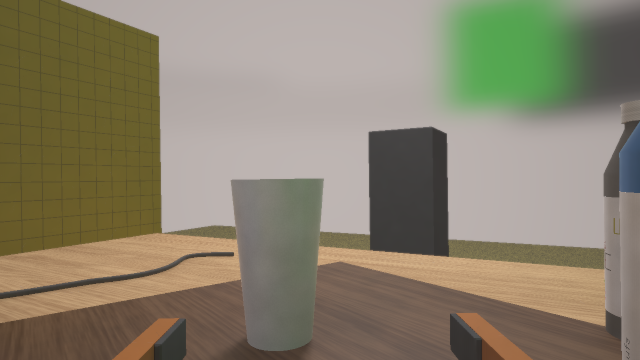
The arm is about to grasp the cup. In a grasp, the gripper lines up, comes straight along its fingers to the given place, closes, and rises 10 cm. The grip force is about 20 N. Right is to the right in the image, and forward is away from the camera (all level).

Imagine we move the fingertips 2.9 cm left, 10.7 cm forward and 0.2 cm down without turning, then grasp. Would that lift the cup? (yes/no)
no
